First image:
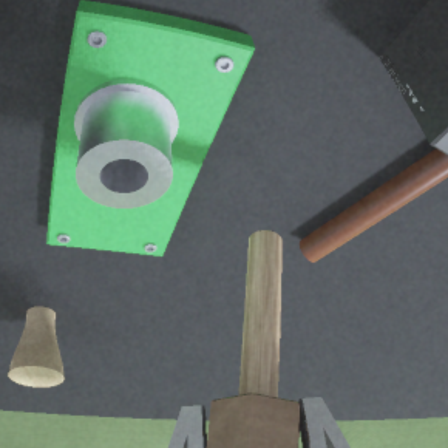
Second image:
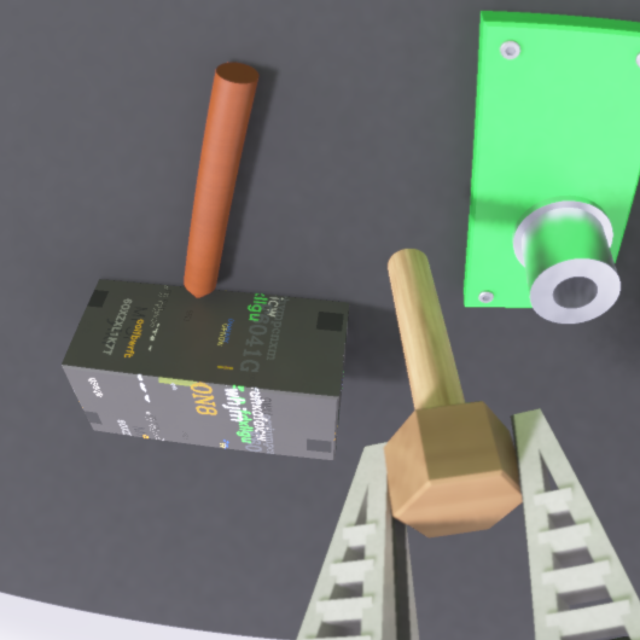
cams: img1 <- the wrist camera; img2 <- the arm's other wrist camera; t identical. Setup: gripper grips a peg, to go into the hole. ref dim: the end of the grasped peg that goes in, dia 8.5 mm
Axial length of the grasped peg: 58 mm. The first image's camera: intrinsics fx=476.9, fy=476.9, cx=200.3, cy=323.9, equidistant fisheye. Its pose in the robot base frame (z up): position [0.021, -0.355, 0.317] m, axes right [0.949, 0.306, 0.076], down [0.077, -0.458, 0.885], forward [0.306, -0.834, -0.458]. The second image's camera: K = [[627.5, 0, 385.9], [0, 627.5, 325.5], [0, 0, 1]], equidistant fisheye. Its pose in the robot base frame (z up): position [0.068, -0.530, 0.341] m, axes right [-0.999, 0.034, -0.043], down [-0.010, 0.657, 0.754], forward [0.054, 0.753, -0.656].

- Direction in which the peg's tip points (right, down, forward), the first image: [0.10, -0.89, 0.45]
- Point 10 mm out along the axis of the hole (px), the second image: [582, 325]
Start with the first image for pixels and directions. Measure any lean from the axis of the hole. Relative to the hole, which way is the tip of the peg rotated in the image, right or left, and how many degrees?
Right, 10 degrees
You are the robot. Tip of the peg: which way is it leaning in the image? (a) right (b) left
a
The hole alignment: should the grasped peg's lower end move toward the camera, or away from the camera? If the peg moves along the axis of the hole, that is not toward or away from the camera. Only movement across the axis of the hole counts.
Toward
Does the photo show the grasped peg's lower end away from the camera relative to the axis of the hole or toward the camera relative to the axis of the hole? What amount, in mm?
Away, 24 mm
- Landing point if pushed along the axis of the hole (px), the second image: [407, 254]
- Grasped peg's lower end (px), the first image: [265, 238]
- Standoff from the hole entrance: 3 mm
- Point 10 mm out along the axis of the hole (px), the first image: [122, 210]
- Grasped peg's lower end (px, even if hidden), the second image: [407, 262]
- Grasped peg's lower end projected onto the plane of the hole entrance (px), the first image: [263, 230]
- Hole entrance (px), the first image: [124, 176]
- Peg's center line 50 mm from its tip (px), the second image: [453, 466]
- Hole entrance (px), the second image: [575, 292]
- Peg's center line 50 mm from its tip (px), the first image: [255, 433]
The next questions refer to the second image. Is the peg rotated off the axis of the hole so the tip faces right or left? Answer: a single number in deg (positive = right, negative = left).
-10
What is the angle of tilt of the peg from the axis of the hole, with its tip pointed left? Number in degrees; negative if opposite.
10
